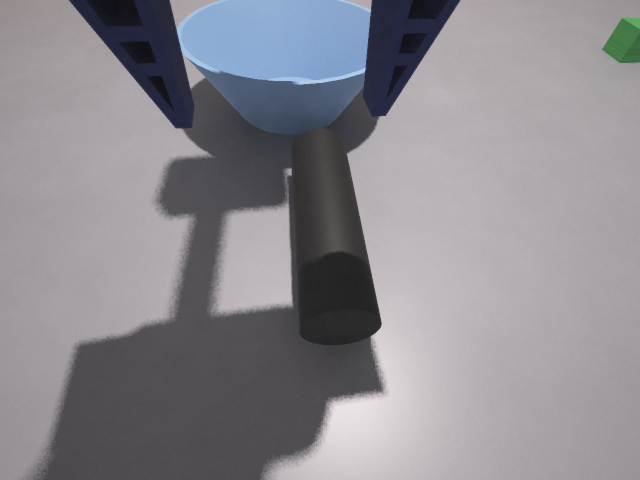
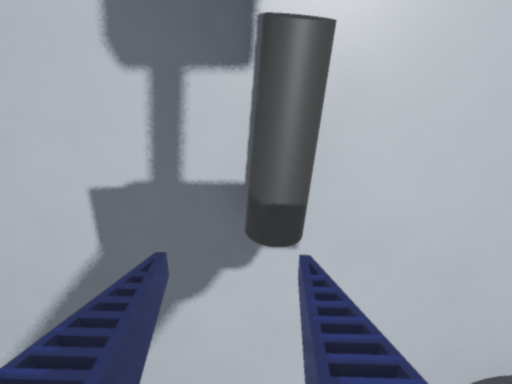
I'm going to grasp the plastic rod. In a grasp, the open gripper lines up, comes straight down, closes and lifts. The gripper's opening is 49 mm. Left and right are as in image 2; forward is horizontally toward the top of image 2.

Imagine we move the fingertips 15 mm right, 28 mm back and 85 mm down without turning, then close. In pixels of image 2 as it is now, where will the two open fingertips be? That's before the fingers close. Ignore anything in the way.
(229, 216) and (313, 218)

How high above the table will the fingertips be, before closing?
10 mm

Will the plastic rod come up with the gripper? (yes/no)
yes

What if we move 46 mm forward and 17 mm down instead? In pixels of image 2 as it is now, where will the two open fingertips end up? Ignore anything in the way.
(166, 131) and (301, 133)

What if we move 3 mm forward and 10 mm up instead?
(161, 273) and (300, 276)

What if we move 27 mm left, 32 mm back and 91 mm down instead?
(160, 217) and (241, 218)
